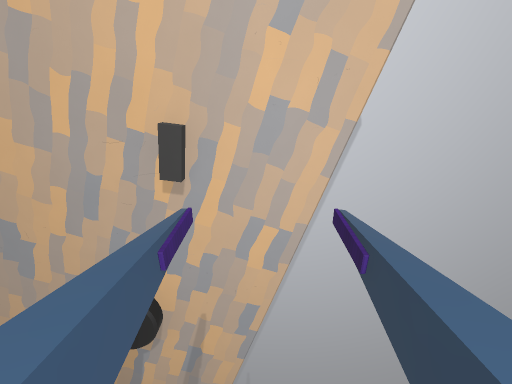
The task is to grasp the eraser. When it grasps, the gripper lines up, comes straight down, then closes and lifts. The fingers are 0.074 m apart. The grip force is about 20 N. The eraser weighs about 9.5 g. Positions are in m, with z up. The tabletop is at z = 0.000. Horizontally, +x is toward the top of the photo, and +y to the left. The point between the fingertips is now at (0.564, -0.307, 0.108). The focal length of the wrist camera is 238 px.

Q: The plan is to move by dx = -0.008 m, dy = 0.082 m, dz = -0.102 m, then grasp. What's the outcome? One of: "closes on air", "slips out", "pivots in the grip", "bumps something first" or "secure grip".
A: secure grip

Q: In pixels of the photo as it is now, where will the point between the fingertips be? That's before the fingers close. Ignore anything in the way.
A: (176, 172)

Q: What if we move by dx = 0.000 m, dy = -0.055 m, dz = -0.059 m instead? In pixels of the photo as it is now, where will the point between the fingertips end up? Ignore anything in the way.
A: (335, 180)

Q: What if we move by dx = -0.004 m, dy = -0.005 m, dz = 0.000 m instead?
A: (271, 222)
